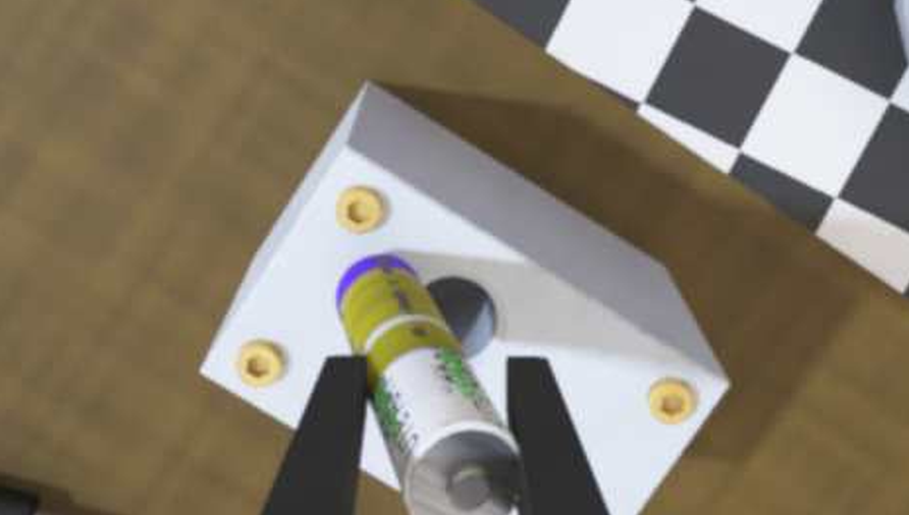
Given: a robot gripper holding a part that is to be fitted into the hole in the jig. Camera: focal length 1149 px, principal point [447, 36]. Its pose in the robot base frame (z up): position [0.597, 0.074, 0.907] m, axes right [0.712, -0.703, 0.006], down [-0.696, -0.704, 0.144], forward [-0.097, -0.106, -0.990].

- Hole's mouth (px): [452, 323]
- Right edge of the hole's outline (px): [498, 325]
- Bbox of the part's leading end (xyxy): [336, 254, 419, 335]
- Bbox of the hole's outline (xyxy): [407, 279, 497, 366]
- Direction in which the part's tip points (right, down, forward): [-0.22, -0.14, 0.96]
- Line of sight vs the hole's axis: 22 deg
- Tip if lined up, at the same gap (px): [452, 331]
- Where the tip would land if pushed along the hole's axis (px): [379, 287]
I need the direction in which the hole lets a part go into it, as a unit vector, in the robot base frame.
[0.00, 0.00, -1.00]
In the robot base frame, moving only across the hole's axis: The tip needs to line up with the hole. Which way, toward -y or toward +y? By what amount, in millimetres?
-y, 10 mm
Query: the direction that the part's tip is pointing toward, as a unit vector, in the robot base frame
[-0.16, 0.15, -0.98]
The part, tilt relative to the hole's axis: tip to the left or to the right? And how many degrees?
Left, 13 deg
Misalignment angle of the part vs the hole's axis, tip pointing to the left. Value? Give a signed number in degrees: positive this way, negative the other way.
+13
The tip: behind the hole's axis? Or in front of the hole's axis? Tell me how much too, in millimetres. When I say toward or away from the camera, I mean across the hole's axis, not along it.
In front, 4 mm
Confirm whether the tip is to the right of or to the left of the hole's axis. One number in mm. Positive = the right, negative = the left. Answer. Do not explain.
-9
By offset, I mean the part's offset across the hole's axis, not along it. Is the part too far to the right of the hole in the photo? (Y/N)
N
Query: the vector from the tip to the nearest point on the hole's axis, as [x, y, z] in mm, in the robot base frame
[3.2, -9.5, 0.0]
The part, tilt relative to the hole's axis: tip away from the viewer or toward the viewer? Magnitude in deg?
Away, 1 deg
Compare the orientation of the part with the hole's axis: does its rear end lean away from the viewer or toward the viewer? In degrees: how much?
Toward, 1 deg
